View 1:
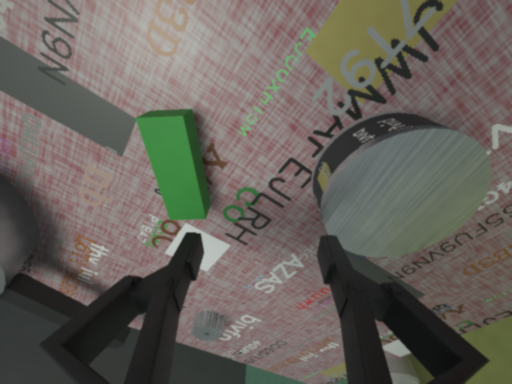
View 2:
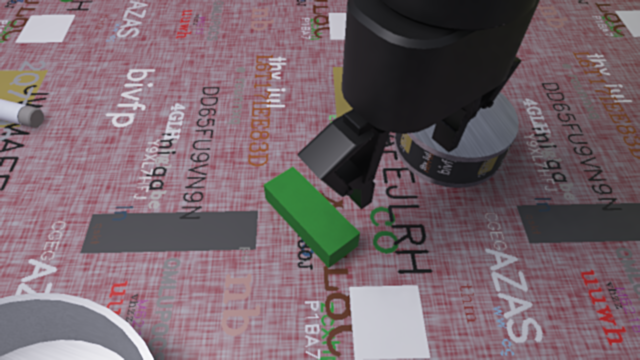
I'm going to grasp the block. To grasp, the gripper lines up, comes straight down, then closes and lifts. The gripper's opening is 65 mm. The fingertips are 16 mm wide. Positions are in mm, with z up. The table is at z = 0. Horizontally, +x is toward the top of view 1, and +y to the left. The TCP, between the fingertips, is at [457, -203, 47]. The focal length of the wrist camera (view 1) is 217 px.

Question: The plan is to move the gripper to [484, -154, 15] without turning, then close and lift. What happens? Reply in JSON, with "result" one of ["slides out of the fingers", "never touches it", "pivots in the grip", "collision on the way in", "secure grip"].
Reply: {"result": "secure grip"}

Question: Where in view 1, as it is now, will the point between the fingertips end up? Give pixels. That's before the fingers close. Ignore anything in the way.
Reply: [182, 173]
